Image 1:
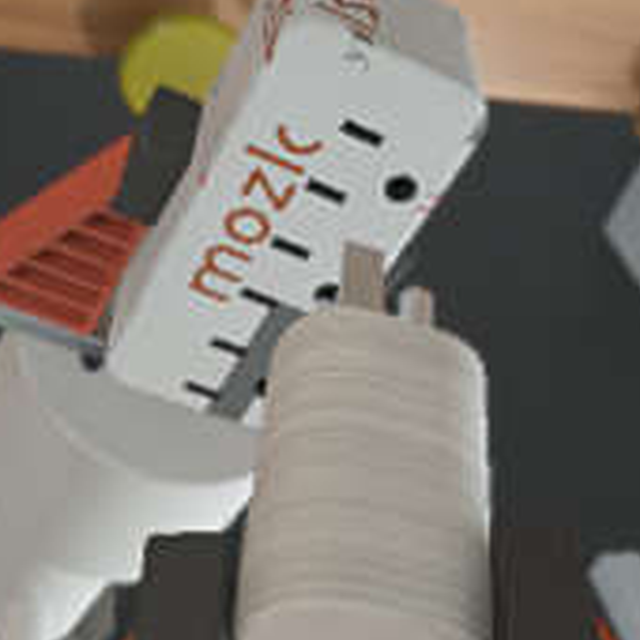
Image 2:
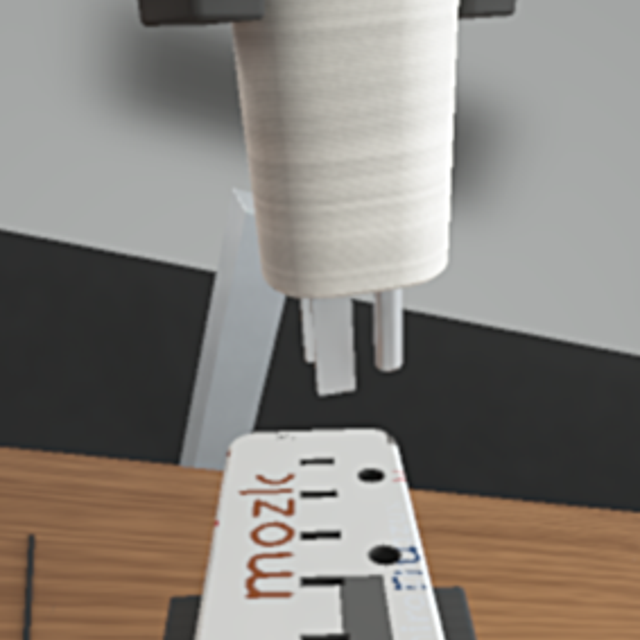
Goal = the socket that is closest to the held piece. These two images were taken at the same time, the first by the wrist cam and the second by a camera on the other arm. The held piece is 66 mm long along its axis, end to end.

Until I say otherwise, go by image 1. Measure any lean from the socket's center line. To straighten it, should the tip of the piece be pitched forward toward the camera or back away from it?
The tip should be pitched back away from the camera.
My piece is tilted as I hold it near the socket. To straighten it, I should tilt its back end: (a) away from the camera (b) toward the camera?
b
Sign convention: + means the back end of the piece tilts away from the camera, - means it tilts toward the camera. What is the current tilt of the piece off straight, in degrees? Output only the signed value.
+2
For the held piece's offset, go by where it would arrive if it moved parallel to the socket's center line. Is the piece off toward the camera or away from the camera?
away from the camera
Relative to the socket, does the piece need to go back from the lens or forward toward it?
Forward toward the lens, 4 mm.
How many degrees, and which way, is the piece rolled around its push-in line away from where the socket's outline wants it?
9° counterclockwise.
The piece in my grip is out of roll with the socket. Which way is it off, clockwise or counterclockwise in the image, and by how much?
Counterclockwise, by 9°.
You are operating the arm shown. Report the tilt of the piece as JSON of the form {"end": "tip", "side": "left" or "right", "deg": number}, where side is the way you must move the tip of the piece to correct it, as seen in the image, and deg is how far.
{"end": "tip", "side": "left", "deg": 5}
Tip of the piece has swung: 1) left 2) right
2
